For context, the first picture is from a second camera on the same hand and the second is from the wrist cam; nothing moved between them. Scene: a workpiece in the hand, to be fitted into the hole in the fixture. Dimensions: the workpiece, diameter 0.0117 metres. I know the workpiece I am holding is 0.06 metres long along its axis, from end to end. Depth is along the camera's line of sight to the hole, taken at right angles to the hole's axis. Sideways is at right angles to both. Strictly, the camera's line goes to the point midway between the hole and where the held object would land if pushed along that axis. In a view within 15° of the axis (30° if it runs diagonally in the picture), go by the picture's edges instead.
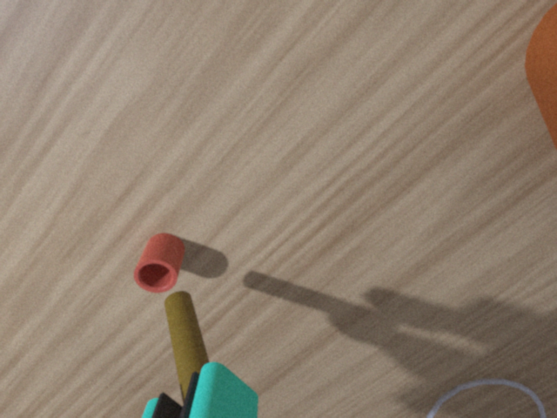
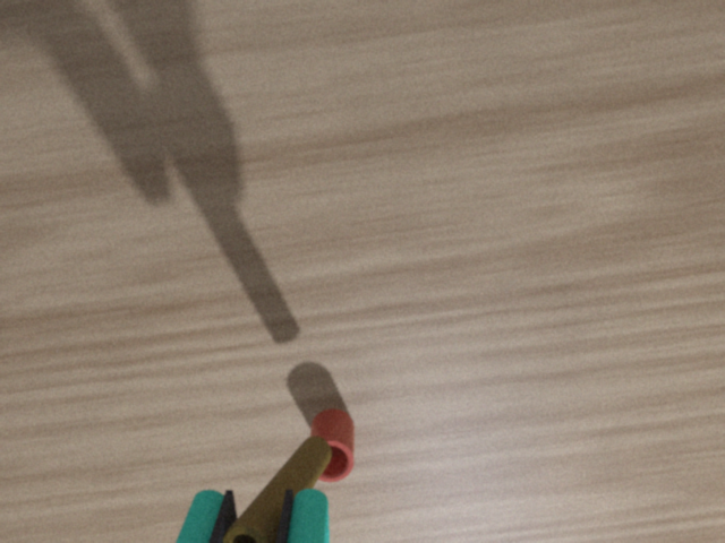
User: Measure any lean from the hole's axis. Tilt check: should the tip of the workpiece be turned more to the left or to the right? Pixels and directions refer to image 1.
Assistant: right

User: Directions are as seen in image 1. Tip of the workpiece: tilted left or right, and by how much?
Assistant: Left by 20°

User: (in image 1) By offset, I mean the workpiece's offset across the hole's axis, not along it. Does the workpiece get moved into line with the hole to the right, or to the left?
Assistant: left

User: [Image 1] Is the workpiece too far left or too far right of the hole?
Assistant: right

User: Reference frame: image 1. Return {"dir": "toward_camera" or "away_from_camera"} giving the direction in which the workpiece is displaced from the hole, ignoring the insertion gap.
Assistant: {"dir": "away_from_camera"}

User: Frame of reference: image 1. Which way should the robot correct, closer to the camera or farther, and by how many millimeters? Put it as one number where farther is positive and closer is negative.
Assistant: -2.1 mm
